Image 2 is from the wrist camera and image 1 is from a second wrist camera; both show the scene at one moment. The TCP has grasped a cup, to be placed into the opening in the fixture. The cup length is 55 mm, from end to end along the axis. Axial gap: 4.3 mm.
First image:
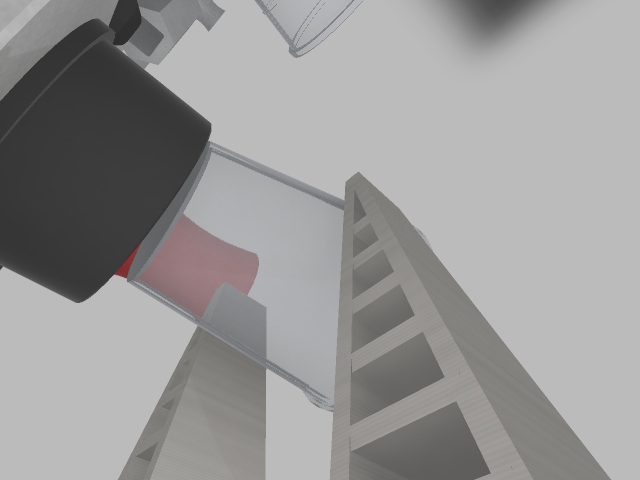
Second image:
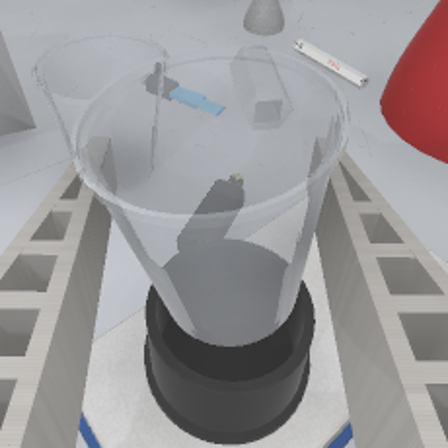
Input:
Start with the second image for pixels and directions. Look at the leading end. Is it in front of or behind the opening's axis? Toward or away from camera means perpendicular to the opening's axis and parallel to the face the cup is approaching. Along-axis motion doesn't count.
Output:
Behind
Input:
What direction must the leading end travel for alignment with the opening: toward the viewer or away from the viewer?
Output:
Toward
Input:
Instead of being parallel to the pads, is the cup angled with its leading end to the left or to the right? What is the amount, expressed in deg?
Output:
Right, 7 degrees
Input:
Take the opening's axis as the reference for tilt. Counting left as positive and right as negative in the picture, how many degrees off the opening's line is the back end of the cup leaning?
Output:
7°
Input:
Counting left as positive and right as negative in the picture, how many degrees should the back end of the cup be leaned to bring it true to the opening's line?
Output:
-7°
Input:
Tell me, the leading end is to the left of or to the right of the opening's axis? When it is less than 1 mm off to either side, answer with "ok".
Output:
ok
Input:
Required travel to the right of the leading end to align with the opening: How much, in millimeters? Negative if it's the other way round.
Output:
+0.3
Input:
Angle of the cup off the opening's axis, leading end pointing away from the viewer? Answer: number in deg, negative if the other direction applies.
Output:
0
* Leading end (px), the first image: (168, 209)
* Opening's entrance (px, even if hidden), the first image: (145, 207)
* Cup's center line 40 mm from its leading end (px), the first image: (315, 286)
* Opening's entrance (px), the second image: (229, 305)
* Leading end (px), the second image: (230, 282)
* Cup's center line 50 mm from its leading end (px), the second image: (209, 135)
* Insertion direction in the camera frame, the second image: [0.01, 0.77, 0.64]
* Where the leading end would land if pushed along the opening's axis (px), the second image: (229, 292)
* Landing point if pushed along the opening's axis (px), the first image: (150, 197)
